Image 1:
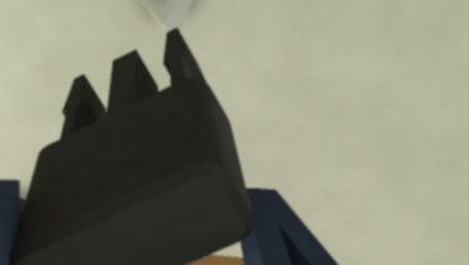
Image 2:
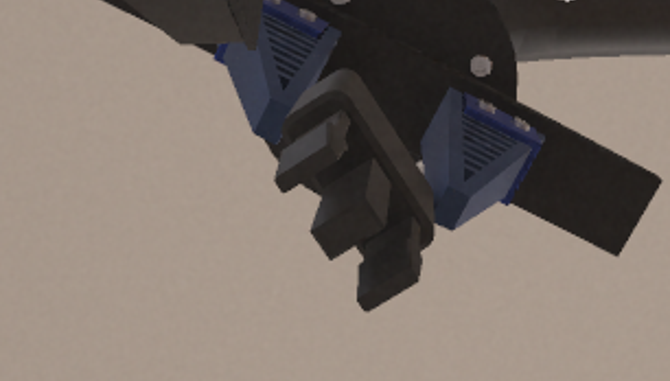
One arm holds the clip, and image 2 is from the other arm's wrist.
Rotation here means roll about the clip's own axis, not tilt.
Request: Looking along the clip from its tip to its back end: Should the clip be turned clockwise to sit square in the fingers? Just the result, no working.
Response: No
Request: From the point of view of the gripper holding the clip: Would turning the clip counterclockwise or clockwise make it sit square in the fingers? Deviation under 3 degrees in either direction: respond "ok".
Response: Clockwise
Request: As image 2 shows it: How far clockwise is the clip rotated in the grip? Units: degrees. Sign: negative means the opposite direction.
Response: 30.6
